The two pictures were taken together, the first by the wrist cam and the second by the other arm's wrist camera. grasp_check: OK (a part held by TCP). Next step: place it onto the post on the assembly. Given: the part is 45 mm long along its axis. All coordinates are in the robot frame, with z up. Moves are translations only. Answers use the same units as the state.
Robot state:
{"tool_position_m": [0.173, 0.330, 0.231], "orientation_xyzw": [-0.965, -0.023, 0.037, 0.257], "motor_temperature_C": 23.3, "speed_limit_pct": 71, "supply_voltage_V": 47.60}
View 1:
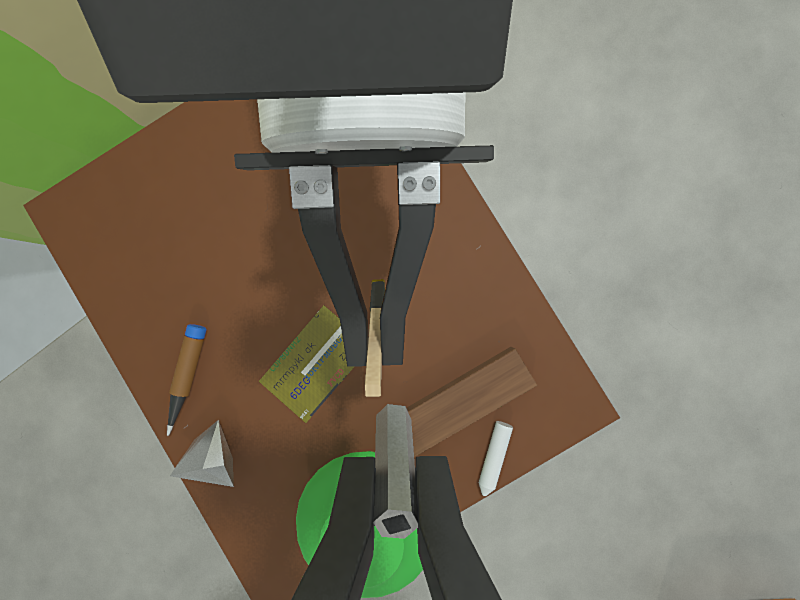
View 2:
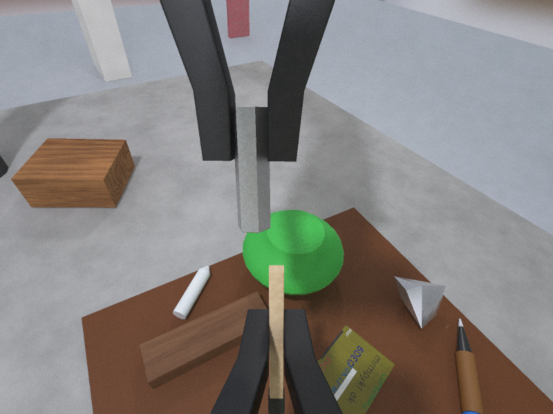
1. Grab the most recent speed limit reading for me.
71%
